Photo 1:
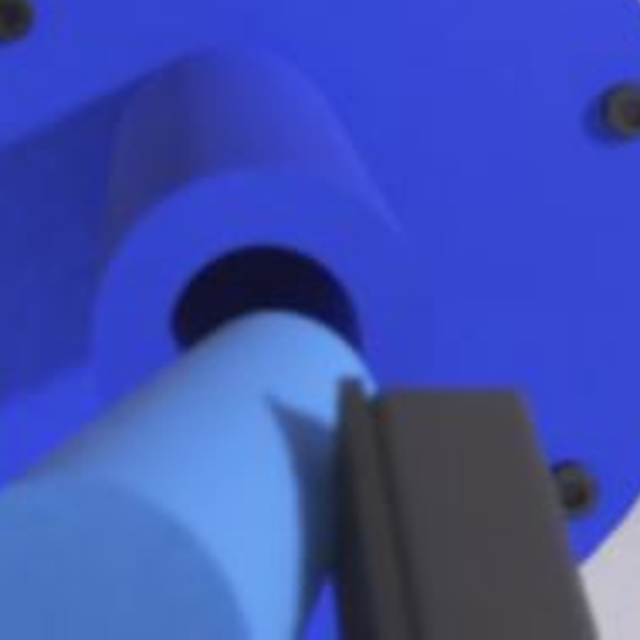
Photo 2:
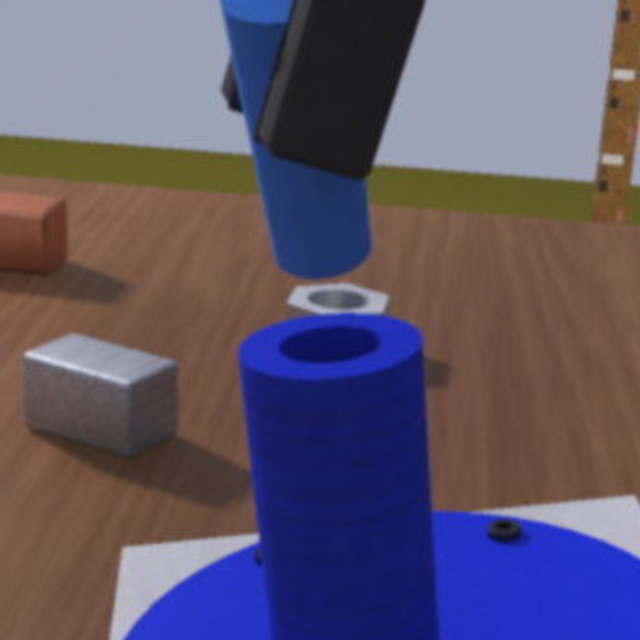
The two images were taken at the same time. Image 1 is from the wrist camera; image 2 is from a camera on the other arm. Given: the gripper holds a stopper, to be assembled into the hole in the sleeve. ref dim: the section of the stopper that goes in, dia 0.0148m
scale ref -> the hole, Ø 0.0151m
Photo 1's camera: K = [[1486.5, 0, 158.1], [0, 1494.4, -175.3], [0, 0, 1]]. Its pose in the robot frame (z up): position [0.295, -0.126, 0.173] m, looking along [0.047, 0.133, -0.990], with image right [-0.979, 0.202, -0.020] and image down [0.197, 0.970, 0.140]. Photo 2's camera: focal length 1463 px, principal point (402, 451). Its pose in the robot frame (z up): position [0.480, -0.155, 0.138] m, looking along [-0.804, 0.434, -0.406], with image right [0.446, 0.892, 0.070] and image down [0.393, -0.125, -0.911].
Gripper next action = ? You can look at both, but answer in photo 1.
Tilt the stopper's back end 15.6° to the right and 10.1° away from the viewer, pivoting on its tip. Then guide it straight in.
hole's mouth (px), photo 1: (264, 342)
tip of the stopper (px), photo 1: (279, 419)
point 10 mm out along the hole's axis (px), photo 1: (274, 393)
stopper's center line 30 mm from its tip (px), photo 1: (141, 592)
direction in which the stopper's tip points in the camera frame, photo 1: [0.30, 0.10, 0.95]
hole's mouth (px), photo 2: (330, 344)
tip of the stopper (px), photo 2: (322, 249)
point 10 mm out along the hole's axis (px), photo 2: (324, 277)
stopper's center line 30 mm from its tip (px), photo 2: (292, 54)
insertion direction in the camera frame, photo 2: [0.06, 0.91, 0.42]
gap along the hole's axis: 14.1 mm
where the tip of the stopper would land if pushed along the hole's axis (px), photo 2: (330, 343)
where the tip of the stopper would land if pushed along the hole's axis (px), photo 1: (264, 343)
